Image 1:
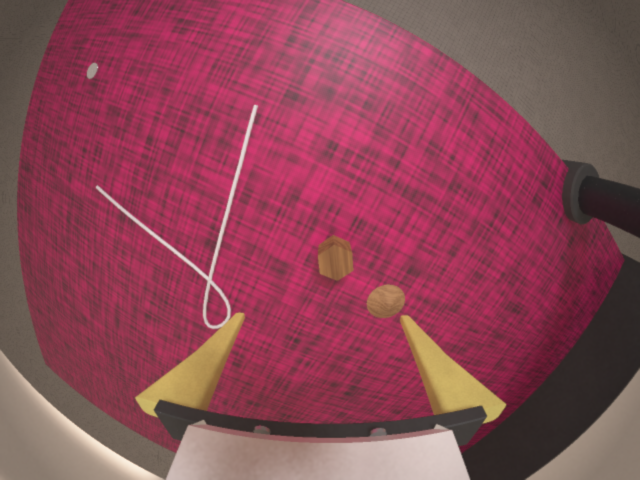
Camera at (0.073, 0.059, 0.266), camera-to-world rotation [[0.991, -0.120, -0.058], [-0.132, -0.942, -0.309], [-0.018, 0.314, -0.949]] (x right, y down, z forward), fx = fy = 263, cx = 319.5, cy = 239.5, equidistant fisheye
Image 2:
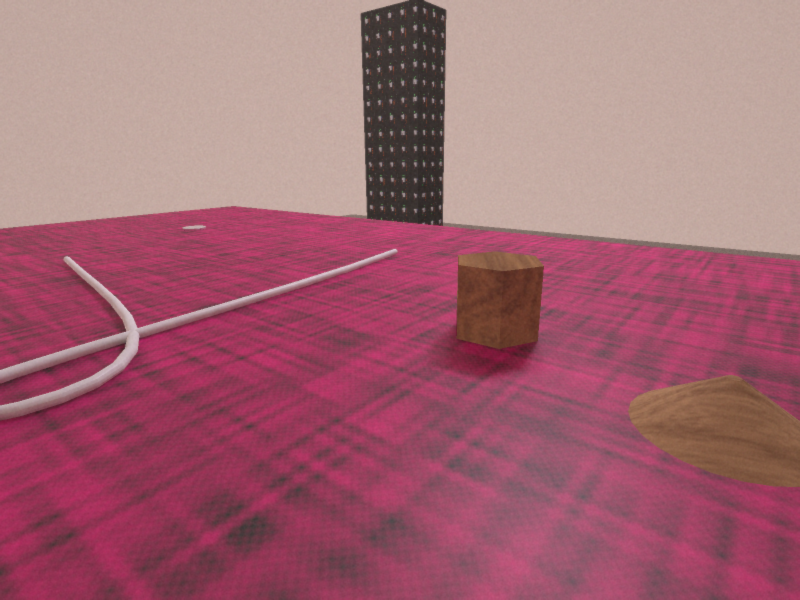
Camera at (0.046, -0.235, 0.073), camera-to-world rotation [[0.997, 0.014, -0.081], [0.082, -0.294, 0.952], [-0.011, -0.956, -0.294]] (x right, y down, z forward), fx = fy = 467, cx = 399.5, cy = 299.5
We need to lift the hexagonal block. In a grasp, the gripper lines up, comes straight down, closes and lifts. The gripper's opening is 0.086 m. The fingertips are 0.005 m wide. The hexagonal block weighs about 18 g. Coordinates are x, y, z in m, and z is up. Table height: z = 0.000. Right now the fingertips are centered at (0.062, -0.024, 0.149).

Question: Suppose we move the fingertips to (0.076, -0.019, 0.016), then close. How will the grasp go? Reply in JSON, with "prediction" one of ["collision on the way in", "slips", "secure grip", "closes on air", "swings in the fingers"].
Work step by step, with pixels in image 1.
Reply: Open fingertips: (294, 234) and (379, 235)
Their height above the table: 0.016 m
Way in: clear.
Between the pads: nothing. They close 0.003 m to the side of it.
Answer: {"prediction": "closes on air"}

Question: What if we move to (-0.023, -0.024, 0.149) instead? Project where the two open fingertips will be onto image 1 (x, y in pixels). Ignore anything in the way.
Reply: (134, 316) and (250, 333)

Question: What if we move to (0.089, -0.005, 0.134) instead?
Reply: (289, 268) and (437, 269)

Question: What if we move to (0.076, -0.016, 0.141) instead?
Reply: (268, 295) and (420, 295)

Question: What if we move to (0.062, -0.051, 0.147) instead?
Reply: (257, 349) and (398, 351)

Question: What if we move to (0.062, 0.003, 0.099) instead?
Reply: (255, 241) and (381, 243)

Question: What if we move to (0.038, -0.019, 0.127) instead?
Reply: (217, 291) and (352, 296)

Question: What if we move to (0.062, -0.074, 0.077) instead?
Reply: (281, 316) and (379, 317)

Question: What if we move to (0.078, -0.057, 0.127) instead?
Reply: (289, 335) and (414, 334)
